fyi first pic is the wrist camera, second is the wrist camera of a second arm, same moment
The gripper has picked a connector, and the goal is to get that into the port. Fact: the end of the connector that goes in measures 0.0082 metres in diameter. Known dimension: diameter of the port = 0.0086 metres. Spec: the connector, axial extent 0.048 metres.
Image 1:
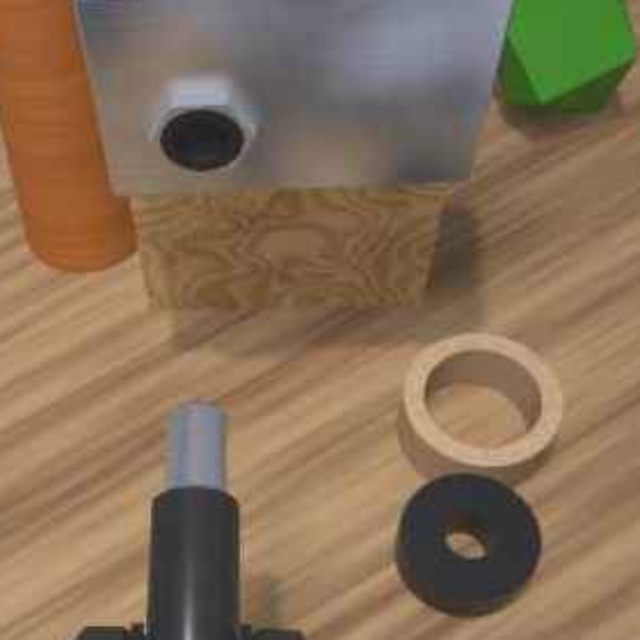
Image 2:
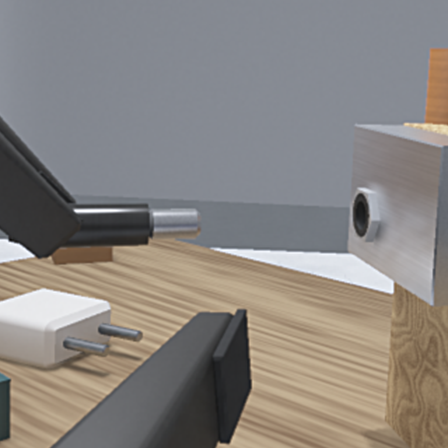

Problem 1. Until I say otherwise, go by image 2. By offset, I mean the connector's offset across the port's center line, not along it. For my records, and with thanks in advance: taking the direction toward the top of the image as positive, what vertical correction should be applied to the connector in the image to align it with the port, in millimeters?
+1.6 mm

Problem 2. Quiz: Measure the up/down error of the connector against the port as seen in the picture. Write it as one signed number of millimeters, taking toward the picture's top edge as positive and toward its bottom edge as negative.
-1.6 mm
